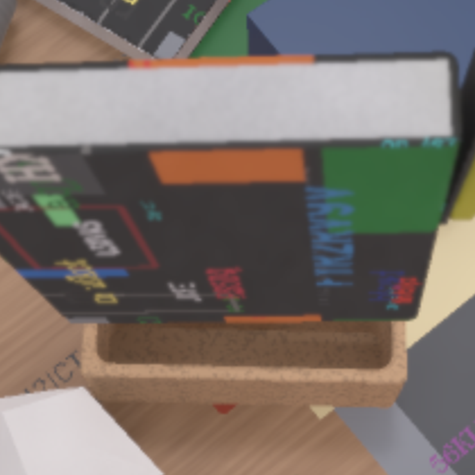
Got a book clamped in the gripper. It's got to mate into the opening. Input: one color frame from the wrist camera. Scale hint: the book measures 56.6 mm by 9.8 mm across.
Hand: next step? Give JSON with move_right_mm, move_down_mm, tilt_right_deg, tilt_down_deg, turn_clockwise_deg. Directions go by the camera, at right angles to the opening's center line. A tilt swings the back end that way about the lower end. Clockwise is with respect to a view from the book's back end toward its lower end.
{"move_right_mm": 0.2, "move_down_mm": -7.2, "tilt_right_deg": 4, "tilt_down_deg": -3, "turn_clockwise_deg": 1}
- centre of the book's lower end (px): (239, 292)
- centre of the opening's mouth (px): (243, 333)
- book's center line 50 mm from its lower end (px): (205, 200)
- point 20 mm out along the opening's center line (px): (242, 307)
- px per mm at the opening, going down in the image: 4.8
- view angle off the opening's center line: 14 degrees
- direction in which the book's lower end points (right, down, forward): [0.10, 0.28, 0.95]

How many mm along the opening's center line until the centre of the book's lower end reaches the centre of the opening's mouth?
Hard to tell from nearly end-on: roughly 49 to 76 mm. A side view would settle it.
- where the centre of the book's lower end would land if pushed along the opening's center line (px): (243, 368)
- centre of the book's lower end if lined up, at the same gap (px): (240, 249)
